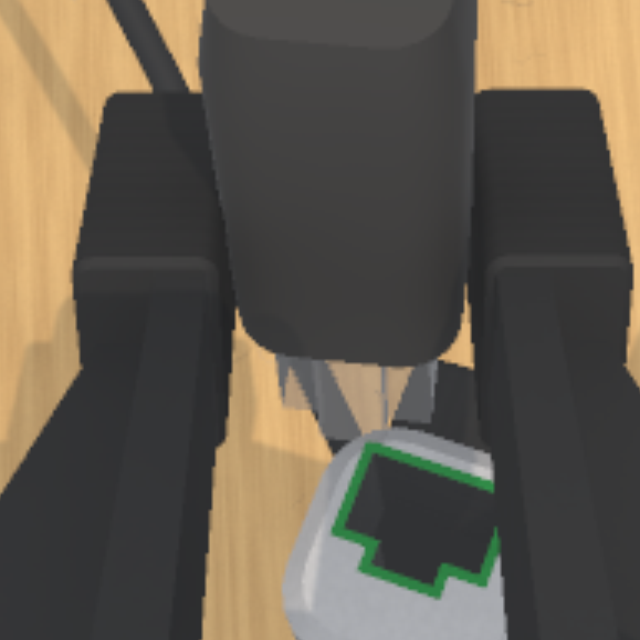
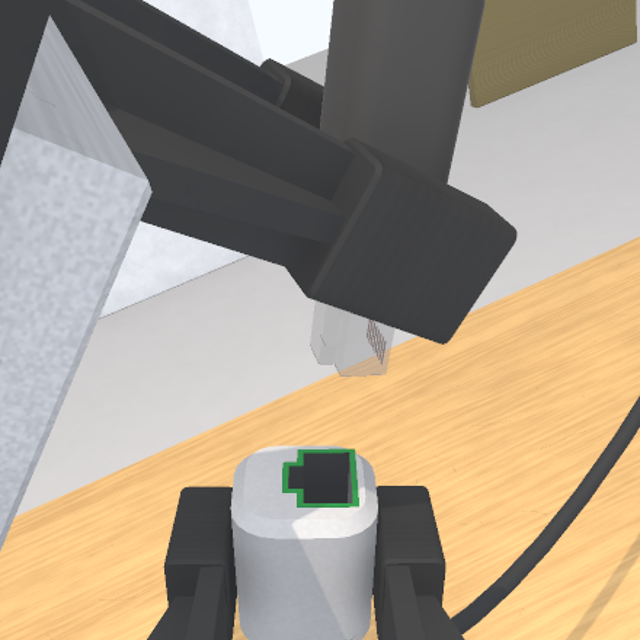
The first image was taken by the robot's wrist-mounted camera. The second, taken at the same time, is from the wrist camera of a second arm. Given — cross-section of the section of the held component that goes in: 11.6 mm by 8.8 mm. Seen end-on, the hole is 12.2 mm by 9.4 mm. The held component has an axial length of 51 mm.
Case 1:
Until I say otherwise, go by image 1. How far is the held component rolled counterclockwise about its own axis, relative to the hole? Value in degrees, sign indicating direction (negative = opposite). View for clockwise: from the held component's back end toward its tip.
14
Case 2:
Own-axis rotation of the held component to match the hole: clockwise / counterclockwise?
Clockwise
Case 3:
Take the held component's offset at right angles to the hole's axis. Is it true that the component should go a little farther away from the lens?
No
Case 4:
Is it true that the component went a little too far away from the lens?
Yes
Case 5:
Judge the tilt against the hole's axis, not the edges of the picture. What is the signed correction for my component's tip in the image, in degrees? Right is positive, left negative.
3°
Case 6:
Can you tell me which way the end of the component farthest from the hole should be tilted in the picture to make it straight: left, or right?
Left
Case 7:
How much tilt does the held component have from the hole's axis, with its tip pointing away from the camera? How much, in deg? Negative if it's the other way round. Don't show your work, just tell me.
-5
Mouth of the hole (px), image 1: [425, 512]
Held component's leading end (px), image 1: [361, 379]
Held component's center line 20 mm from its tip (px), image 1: [352, 245]
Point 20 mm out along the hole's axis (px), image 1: [412, 428]
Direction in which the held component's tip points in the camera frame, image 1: [0.05, 0.53, 0.84]
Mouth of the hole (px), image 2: [327, 477]
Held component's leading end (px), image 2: [351, 354]
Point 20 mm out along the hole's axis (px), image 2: [329, 360]
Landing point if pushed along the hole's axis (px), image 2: [347, 454]
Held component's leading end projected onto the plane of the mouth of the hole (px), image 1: [376, 456]
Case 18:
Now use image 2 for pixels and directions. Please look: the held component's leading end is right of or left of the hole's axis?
Right
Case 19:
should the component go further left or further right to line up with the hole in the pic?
further left
